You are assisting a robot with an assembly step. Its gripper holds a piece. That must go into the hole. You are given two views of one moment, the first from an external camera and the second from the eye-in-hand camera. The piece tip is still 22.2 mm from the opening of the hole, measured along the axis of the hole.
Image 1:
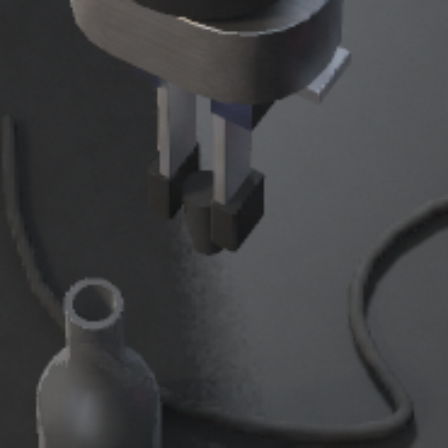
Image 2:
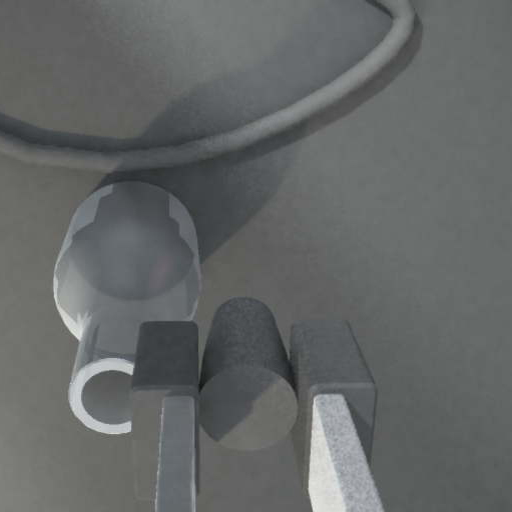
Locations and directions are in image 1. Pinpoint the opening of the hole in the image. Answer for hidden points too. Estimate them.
(94, 302)
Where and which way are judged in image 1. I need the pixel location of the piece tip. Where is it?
(208, 240)
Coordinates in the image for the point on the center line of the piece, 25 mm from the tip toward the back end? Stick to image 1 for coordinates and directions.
(205, 193)
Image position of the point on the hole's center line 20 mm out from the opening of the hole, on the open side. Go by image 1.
(92, 268)
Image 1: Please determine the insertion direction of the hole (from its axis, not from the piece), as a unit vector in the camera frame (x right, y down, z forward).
[0.05, 0.73, 0.68]
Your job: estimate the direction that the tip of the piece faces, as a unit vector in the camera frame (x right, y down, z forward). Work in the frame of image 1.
[0.11, 0.75, 0.65]
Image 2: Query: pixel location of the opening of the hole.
(113, 397)
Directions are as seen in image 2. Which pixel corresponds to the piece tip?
(243, 325)
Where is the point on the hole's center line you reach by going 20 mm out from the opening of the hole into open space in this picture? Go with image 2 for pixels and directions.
(106, 451)
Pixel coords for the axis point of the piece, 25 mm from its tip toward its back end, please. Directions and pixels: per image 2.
(246, 399)
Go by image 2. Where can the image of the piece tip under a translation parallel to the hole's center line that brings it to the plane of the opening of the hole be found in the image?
(233, 277)
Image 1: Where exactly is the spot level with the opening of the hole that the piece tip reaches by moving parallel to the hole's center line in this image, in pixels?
(207, 279)
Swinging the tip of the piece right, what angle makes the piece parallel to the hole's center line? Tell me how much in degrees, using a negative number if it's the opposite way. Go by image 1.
-3.6
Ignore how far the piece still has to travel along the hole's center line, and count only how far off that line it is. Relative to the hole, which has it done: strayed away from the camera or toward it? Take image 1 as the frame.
away
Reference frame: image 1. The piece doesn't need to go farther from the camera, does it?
No, it doesn't.
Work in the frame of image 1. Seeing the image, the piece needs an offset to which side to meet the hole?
The left
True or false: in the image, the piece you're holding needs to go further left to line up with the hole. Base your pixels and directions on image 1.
True
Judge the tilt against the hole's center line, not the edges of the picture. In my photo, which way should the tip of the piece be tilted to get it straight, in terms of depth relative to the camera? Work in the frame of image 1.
Away from the camera
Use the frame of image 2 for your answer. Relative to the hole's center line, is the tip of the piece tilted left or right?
right
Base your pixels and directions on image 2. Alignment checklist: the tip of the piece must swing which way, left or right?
left
